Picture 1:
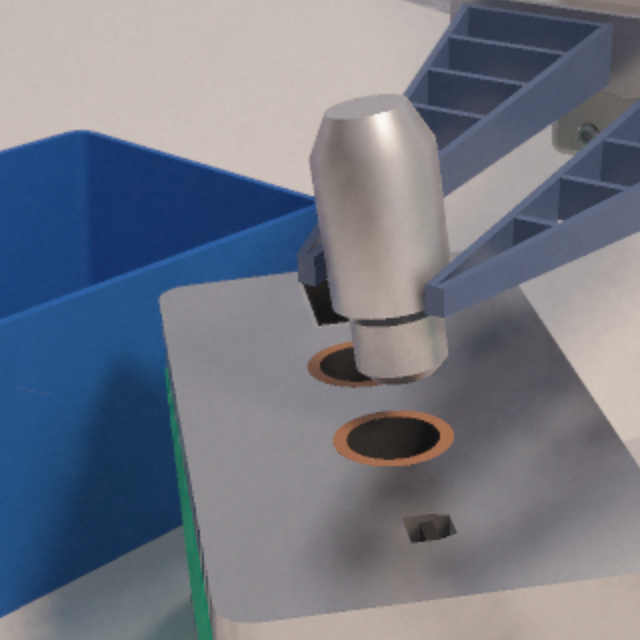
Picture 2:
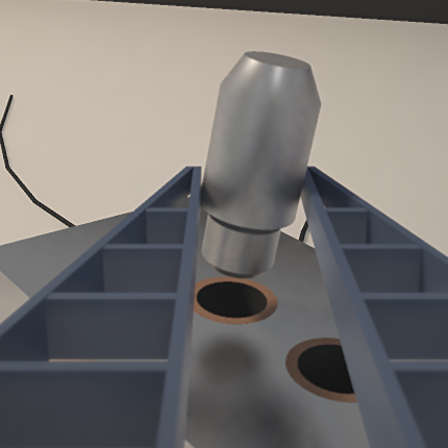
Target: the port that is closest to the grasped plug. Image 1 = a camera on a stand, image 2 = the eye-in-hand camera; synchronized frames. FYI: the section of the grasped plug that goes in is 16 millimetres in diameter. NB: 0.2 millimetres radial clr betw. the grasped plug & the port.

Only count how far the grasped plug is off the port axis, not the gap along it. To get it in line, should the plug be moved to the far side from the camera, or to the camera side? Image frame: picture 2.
To the far side from the camera, 4.4 mm.

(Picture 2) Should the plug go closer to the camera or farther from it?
Farther

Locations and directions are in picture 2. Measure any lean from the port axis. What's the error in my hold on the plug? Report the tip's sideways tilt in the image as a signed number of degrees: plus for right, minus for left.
-6°

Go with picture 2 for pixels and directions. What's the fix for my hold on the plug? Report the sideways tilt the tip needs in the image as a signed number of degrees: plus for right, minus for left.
6°
